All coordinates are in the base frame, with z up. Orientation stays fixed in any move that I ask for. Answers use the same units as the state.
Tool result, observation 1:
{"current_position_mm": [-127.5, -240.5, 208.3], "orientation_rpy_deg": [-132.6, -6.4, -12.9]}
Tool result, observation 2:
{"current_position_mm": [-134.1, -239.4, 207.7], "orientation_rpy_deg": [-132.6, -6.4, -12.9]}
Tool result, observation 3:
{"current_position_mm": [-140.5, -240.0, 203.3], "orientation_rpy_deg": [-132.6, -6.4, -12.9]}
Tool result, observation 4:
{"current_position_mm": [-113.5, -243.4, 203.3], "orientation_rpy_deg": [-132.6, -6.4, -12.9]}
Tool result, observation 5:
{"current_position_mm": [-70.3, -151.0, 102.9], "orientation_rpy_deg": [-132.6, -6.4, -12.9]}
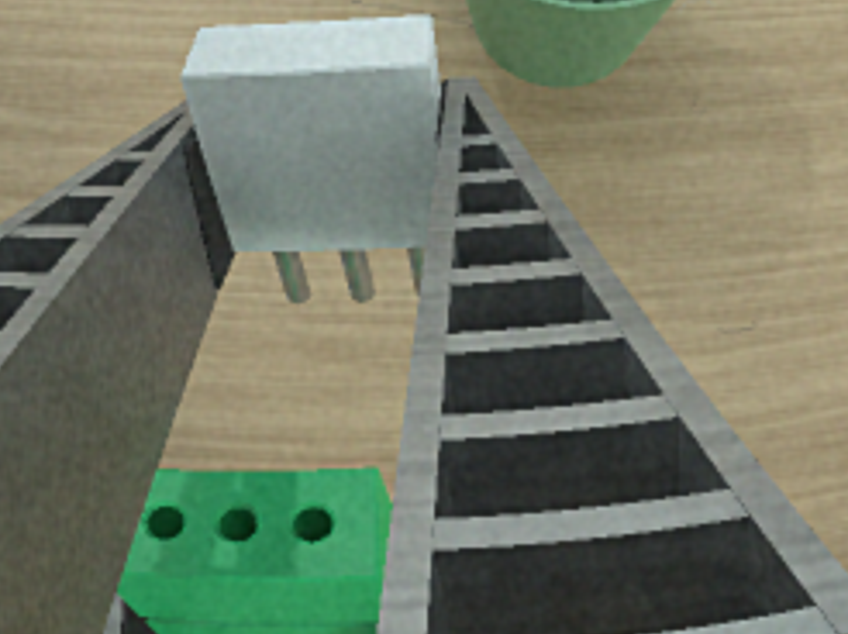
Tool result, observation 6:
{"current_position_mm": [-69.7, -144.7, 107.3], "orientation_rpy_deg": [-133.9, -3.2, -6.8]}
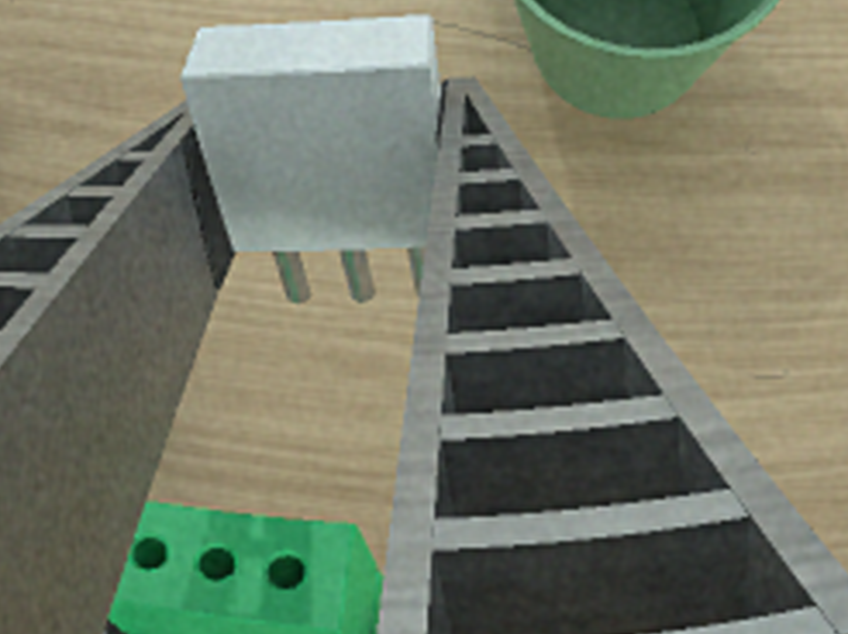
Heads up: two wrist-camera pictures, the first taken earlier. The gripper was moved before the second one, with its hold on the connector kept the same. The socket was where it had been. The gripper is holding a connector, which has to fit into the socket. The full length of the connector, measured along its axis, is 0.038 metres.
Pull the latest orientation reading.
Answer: [-133.9, -3.2, -6.8]

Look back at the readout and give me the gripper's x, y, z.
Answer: [-69.7, -144.7, 107.3]

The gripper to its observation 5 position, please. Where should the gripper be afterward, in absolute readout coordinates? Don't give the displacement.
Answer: [-70.3, -151.0, 102.9]
